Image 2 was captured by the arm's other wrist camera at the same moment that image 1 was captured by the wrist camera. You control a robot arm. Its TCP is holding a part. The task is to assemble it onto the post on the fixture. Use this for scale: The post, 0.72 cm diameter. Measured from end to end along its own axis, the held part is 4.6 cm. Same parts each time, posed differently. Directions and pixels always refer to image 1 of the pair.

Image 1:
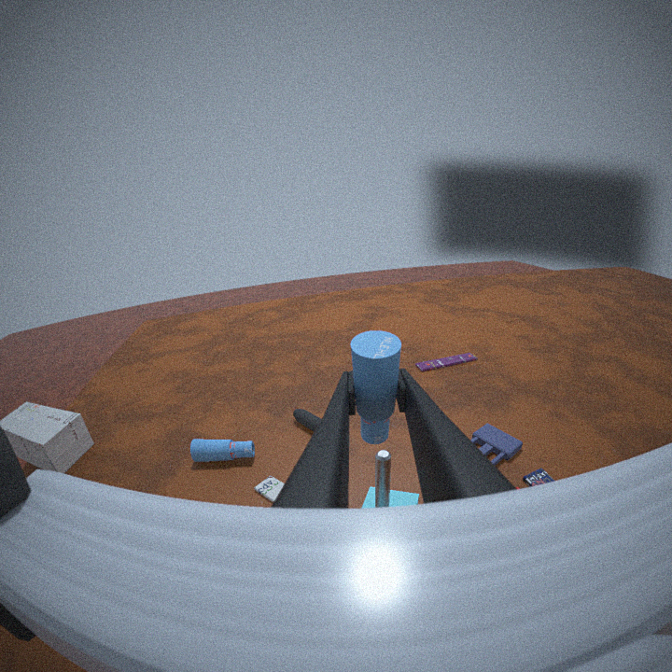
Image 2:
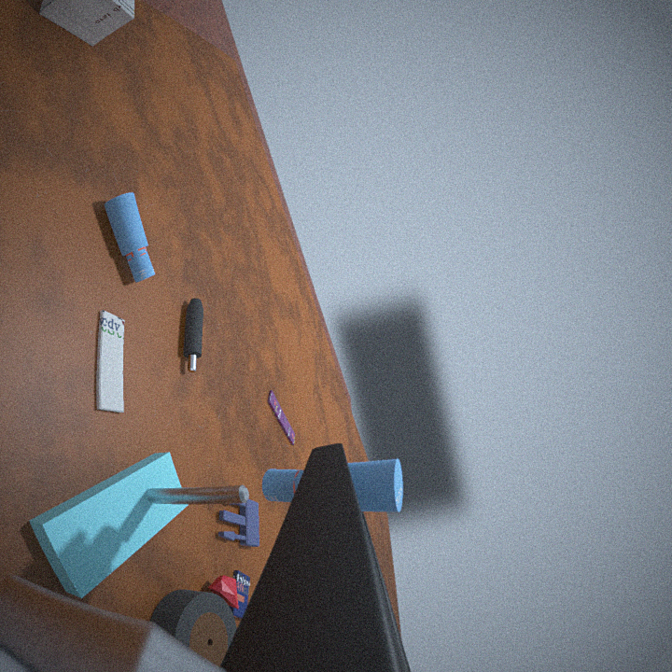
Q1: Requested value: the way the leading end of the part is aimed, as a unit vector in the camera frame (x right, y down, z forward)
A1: [0.06, 0.85, 0.52]
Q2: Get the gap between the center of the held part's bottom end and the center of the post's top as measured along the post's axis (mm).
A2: 11.5

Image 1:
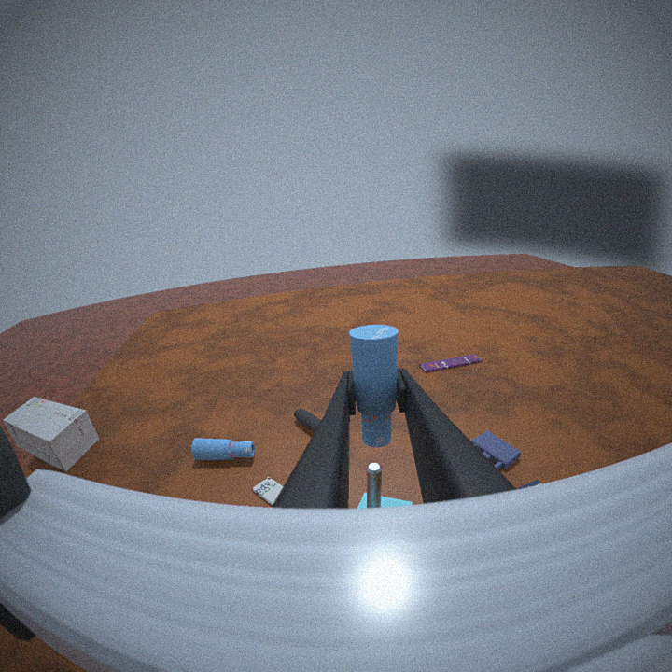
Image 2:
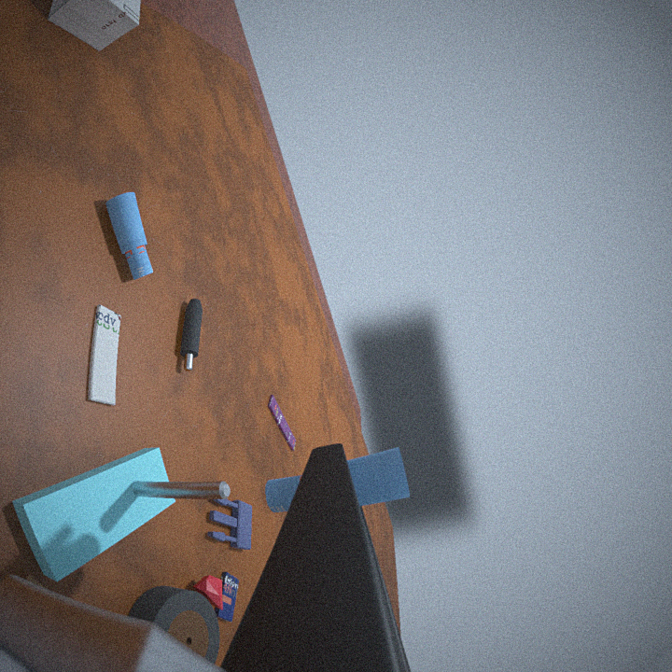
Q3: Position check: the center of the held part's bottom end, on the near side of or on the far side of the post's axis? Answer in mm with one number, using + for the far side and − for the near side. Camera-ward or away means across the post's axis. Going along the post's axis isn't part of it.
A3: -3.2
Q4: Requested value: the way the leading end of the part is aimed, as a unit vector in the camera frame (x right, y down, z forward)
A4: [0.07, 0.95, 0.30]
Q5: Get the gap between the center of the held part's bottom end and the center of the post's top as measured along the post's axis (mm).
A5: 19.2
